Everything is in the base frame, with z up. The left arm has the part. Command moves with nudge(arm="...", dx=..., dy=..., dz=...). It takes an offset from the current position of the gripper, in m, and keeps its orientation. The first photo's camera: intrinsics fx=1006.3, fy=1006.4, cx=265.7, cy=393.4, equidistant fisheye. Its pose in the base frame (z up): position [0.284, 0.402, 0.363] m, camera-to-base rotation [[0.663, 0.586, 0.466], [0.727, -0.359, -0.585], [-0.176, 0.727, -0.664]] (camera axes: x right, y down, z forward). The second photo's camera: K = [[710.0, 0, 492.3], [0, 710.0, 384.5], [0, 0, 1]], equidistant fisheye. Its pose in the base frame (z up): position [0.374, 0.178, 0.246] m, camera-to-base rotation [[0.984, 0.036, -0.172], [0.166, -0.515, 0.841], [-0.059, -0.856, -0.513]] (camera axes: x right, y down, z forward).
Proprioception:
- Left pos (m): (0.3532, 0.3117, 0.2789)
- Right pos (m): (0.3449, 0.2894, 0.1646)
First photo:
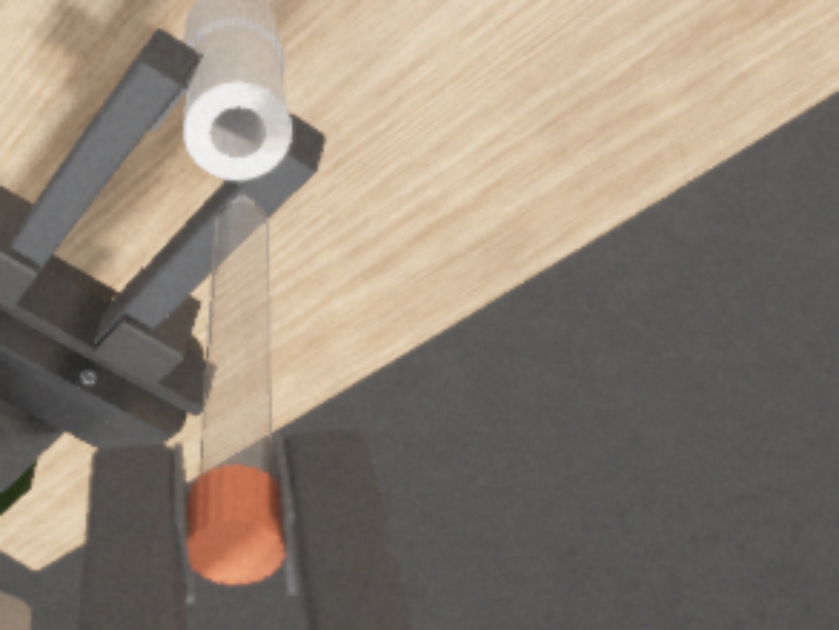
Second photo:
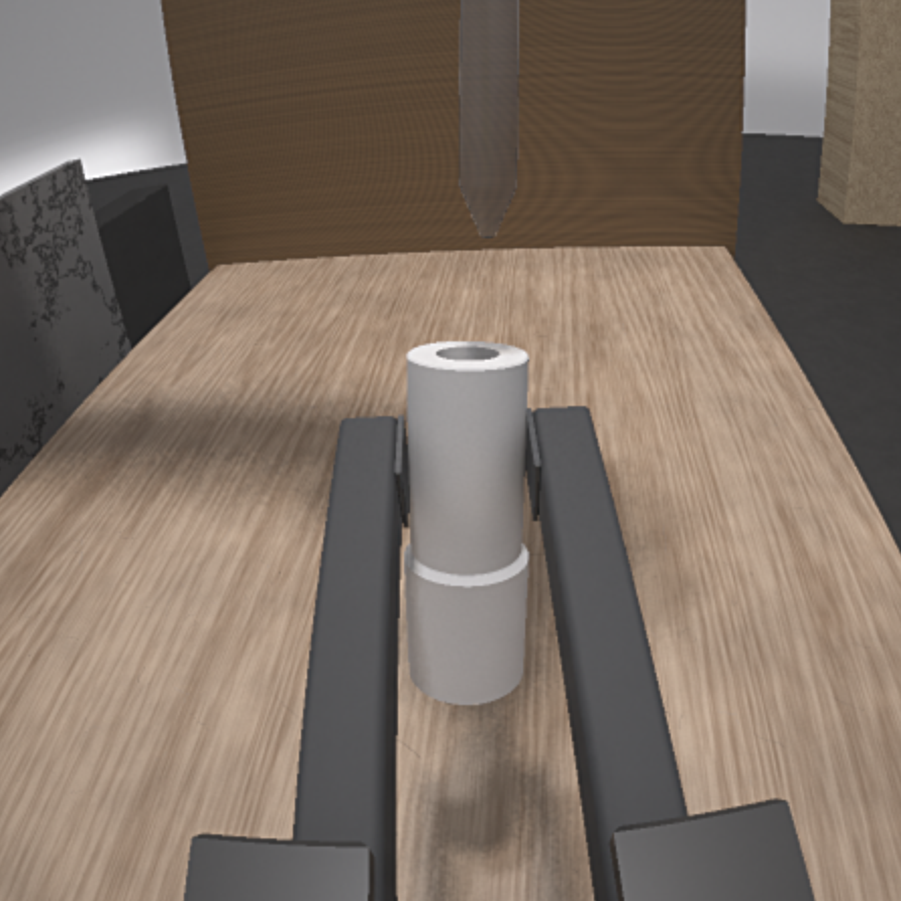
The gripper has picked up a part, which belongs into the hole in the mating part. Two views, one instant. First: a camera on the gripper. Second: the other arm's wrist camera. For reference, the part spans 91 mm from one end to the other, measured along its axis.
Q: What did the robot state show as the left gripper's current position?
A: (0.3532, 0.3117, 0.2789)

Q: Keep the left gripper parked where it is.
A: nudge(arm="left", dx=0.0000, dy=0.0000, dz=0.0000)
